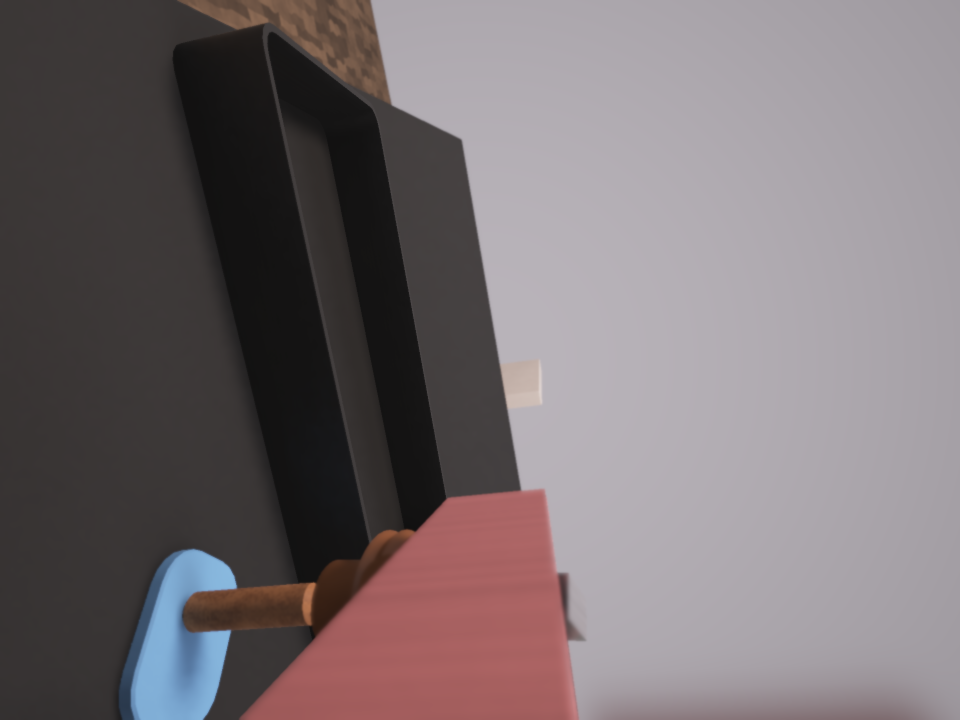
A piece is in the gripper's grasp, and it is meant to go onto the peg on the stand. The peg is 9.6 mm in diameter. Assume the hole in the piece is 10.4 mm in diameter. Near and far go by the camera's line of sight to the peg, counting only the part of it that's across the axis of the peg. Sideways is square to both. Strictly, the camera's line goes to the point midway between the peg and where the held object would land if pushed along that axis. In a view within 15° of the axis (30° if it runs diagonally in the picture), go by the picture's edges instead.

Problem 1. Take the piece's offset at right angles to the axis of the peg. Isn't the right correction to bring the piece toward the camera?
No

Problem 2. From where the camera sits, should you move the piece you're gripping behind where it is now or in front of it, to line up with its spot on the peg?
Behind

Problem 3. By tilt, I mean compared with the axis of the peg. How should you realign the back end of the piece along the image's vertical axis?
Tilt it up

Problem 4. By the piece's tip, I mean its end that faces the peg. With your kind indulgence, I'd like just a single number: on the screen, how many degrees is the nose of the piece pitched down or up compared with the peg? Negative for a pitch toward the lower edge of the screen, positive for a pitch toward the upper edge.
+4°

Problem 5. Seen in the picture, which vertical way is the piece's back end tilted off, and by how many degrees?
Down, 4°

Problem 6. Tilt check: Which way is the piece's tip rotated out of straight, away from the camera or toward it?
The tip is rotated 9° away from the camera.
